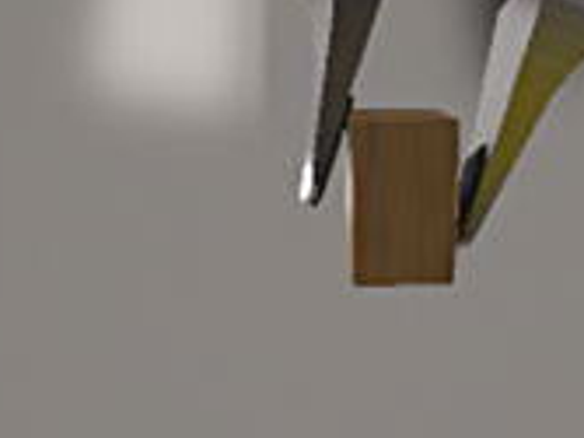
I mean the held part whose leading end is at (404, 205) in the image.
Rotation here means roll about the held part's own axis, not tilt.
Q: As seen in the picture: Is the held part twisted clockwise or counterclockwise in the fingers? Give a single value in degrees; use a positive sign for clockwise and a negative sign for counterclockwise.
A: -20.2
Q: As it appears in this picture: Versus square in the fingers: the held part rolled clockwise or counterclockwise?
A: counterclockwise
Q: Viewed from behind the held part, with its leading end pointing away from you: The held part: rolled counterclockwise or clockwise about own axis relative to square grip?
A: clockwise
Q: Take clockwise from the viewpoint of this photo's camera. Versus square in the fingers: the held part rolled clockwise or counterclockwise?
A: counterclockwise
